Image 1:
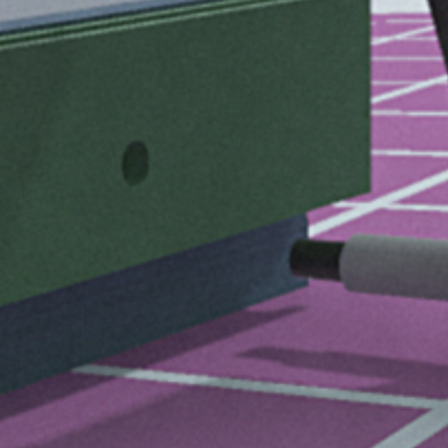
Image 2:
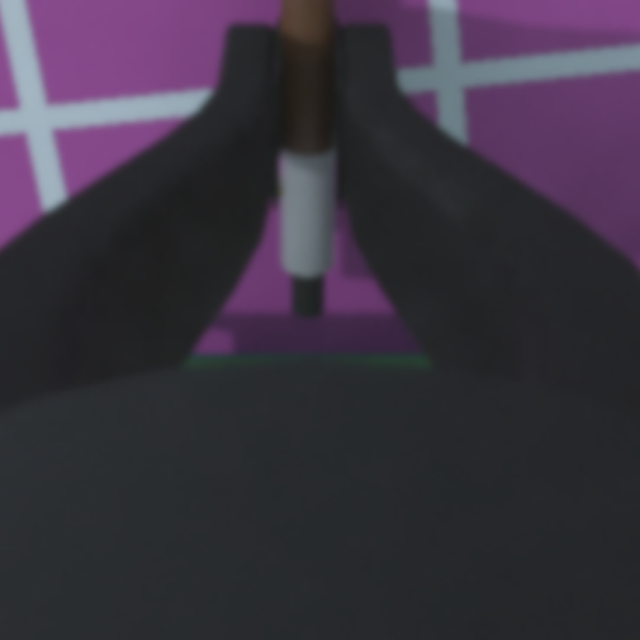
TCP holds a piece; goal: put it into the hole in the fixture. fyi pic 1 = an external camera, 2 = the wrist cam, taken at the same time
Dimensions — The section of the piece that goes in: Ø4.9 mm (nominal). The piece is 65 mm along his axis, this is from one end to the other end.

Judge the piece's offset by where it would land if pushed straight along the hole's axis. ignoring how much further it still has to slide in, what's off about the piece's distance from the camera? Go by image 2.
it's too far

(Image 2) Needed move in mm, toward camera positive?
13 mm
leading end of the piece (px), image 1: (298, 258)
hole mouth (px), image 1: (135, 163)
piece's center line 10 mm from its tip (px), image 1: (373, 264)
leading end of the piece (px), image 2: (307, 307)
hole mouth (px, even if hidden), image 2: (506, 413)
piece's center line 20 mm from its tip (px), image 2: (307, 180)
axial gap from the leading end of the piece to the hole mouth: 5 mm
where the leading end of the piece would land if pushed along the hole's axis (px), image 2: (307, 339)
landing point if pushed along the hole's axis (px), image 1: (261, 254)

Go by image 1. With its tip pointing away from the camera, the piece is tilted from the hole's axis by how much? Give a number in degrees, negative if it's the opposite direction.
0
